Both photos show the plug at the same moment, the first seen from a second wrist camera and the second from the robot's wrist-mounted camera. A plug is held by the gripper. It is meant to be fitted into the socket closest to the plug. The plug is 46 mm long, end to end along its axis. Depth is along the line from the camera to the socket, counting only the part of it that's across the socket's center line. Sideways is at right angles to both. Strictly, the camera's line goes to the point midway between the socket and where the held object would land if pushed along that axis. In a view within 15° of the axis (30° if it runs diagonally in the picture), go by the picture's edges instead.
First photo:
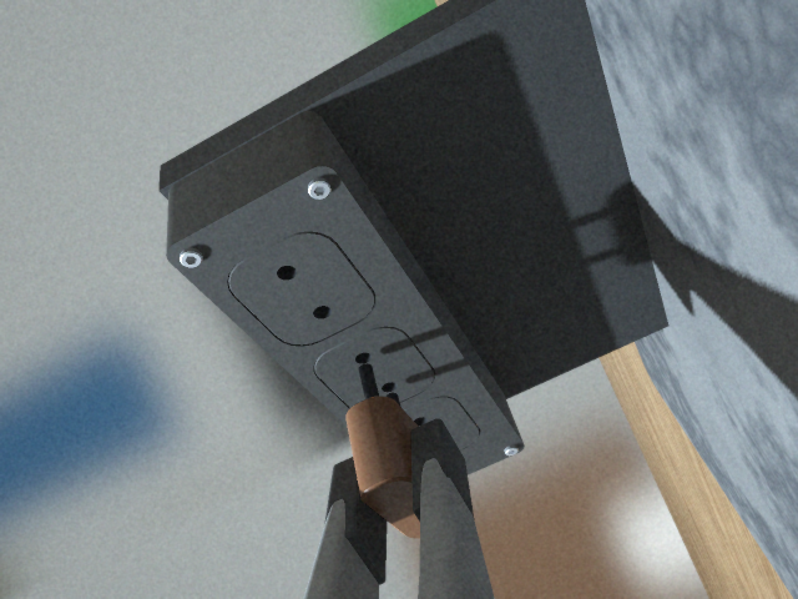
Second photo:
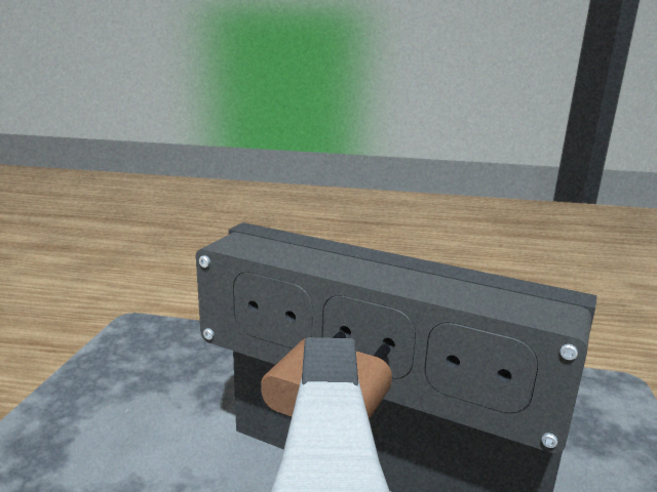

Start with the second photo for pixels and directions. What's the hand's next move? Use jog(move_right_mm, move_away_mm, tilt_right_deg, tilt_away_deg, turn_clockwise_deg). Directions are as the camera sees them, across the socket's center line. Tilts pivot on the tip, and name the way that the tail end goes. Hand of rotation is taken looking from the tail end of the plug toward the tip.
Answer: jog(-0.2, 0.1, 0, 0, 0)
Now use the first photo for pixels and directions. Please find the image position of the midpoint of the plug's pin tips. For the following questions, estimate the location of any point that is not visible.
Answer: (378, 381)
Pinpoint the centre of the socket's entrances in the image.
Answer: (376, 373)
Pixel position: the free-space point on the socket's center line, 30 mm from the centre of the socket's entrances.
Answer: (395, 452)
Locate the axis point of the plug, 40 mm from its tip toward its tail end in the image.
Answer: (405, 493)
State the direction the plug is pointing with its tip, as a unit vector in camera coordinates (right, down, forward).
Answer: [-0.21, -0.70, 0.69]
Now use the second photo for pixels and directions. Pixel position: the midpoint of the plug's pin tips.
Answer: (363, 341)
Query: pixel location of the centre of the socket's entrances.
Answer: (366, 337)
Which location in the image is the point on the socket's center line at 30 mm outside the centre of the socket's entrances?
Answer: (333, 375)
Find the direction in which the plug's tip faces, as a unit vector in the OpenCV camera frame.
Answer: [0.45, -0.32, 0.84]
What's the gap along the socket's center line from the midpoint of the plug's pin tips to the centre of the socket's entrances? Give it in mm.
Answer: 3.7 mm
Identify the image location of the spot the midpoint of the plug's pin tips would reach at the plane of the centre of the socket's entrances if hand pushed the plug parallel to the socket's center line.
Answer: (367, 337)
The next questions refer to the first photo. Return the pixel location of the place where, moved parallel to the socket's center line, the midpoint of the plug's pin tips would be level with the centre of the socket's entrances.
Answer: (376, 372)
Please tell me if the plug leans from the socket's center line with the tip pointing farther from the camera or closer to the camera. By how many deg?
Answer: 0.0°
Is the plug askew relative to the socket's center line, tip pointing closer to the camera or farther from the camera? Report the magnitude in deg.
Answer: 0.0°
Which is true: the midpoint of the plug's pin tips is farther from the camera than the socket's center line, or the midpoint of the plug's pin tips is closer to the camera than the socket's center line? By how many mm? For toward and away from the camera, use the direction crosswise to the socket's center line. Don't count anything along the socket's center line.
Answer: closer, 0.2 mm
